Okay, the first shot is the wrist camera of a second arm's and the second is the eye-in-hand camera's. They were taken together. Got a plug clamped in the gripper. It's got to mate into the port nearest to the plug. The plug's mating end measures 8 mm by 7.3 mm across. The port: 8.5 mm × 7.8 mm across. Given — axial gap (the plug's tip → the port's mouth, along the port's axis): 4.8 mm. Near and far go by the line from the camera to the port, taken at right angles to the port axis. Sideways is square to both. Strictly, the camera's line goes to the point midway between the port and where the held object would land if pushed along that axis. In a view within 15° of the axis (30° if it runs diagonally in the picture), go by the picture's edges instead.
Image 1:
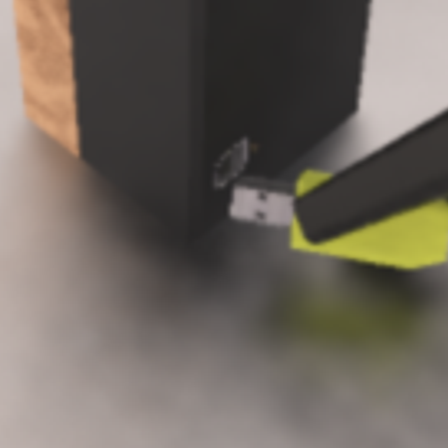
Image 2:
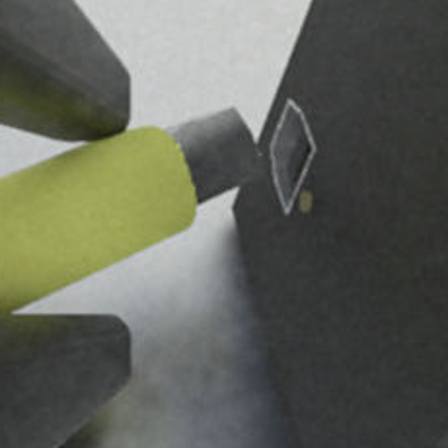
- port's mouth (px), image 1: [229, 165]
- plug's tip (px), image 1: [235, 198]
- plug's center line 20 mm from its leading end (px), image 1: [339, 215]
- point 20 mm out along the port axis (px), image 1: [308, 222]
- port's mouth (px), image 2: [290, 152]
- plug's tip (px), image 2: [229, 144]
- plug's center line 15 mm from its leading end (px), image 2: [121, 192]
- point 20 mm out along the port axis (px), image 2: [94, 144]
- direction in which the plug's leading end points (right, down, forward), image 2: [0.72, -0.37, 0.59]
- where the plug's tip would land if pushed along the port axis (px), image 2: [273, 146]
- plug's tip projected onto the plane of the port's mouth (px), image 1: [216, 184]

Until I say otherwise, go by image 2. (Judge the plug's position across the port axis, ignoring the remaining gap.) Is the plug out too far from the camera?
Yes

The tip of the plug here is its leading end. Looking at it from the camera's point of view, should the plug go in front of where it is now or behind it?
front

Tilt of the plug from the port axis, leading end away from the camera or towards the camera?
away

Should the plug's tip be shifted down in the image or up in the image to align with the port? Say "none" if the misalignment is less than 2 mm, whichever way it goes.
none

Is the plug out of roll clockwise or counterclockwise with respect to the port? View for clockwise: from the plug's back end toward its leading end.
clockwise

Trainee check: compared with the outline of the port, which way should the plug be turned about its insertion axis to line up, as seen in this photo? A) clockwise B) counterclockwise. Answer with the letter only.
B

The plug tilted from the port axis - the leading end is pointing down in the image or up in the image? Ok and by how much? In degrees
19° up
